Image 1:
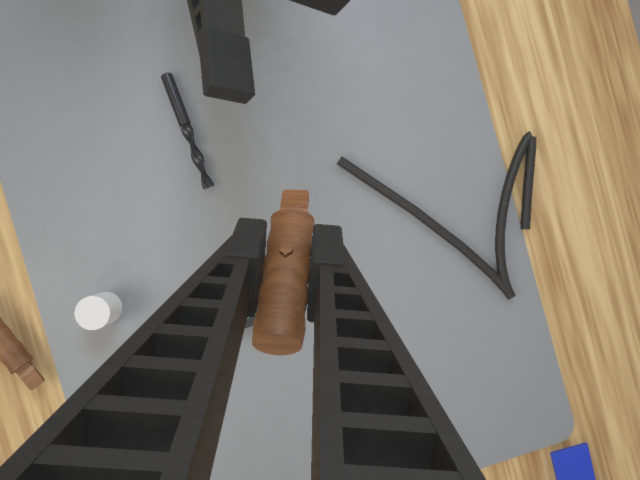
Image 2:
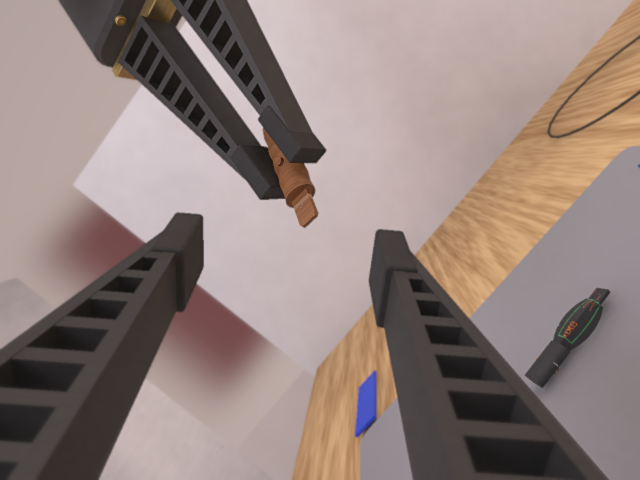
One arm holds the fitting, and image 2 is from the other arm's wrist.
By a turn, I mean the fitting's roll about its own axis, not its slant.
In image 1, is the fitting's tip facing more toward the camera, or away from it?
away
